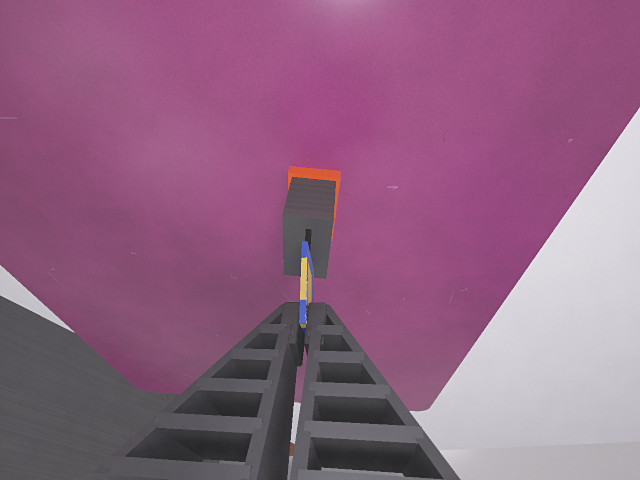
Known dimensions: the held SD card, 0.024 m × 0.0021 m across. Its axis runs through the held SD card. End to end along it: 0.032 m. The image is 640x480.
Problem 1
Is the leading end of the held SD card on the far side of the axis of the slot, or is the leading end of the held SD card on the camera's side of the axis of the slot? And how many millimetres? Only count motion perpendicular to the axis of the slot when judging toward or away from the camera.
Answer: 0.4 mm to the camera's side
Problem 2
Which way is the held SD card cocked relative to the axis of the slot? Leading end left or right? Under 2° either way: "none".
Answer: Left
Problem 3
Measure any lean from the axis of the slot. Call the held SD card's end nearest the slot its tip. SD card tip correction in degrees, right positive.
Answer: 6
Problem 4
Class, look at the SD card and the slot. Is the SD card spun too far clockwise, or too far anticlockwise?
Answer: anticlockwise
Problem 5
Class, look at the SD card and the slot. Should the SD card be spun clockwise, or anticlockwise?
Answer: clockwise
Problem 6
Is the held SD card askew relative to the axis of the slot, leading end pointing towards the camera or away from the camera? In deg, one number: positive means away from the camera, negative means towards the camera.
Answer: -12
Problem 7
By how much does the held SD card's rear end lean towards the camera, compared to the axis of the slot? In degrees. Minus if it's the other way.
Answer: -12
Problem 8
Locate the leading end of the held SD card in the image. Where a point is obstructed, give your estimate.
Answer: [308, 256]
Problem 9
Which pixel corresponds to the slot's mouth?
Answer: [307, 250]
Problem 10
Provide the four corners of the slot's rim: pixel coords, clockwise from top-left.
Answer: [305, 228], [311, 229], [309, 269], [303, 268]
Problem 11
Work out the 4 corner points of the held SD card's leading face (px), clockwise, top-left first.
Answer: [301, 241], [307, 240], [314, 270], [309, 270]
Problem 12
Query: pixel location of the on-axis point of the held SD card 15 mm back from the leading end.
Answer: [307, 290]
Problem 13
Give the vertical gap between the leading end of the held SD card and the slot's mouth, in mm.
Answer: 4.0
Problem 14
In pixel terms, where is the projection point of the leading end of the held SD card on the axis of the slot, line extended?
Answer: [306, 257]
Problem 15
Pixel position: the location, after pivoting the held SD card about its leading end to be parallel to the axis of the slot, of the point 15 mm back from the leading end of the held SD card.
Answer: [304, 285]
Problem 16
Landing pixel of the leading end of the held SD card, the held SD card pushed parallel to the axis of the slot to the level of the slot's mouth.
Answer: [309, 249]
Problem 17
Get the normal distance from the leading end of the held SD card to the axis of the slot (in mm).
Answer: 0.9
